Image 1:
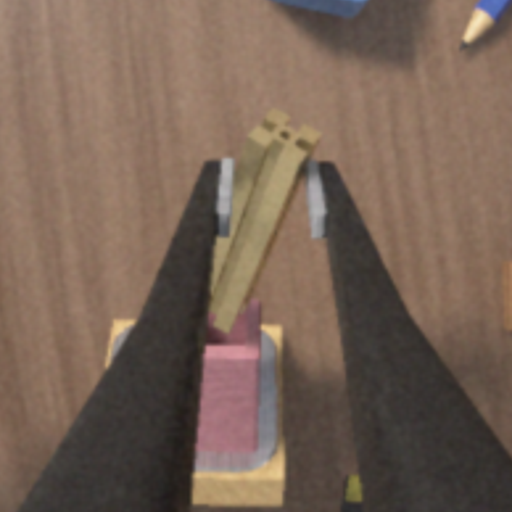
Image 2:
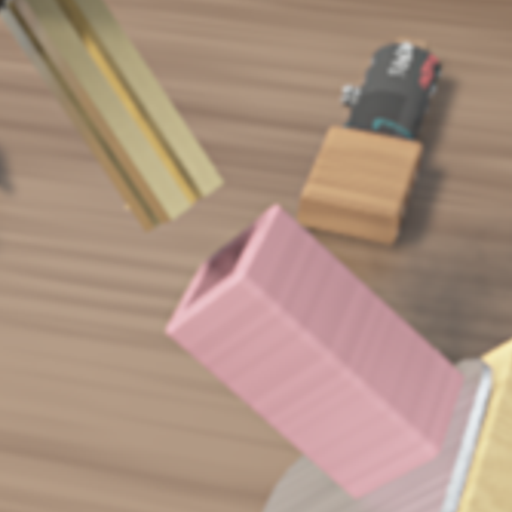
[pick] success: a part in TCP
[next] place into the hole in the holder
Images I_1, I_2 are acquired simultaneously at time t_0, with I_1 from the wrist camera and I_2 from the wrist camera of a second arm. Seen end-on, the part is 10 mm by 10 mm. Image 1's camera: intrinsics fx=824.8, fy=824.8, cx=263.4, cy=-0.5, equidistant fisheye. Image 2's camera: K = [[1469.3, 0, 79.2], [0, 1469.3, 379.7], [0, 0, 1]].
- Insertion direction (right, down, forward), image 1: [-0.02, 0.90, 0.44]
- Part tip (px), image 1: (219,307)
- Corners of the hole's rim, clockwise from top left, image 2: (209,263), (258,224), (233,273), (183,311)
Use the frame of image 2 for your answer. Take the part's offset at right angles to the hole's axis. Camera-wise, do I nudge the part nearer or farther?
farther
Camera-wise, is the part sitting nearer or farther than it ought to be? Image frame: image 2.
nearer
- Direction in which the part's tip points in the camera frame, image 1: [-0.25, 0.81, 0.53]
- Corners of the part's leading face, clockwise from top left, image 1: (210,281), (249,303), (228,334), (188,310)
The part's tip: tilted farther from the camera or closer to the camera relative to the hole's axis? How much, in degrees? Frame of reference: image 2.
5.9° closer
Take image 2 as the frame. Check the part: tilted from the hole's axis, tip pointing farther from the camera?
No
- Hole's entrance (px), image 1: (220,326)
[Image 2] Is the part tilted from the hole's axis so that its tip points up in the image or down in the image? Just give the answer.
Down
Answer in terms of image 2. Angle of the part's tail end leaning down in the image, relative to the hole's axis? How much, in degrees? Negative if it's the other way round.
-14.2
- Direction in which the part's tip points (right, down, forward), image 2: [0.56, 0.82, 0.12]
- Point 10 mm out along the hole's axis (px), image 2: (171,223)
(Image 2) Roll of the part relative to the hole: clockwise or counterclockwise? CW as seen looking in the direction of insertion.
Clockwise
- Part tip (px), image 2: (184,208)
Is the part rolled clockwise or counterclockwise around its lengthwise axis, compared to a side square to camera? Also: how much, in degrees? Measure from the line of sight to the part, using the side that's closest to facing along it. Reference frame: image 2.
25.7° counterclockwise
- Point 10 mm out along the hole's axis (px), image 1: (219,296)
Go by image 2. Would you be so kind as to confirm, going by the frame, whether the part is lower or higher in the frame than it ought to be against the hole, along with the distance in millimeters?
Higher, 2.9 mm
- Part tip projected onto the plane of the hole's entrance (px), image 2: (236,255)
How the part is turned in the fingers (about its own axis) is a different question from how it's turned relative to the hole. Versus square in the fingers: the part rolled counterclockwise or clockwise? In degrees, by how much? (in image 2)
27.0° clockwise
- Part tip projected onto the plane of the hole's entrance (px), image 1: (220,338)
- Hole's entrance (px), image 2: (220,268)
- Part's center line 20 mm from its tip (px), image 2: (107,92)
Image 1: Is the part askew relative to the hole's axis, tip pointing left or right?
Left
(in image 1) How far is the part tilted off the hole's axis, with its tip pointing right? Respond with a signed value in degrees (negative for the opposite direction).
-13.1
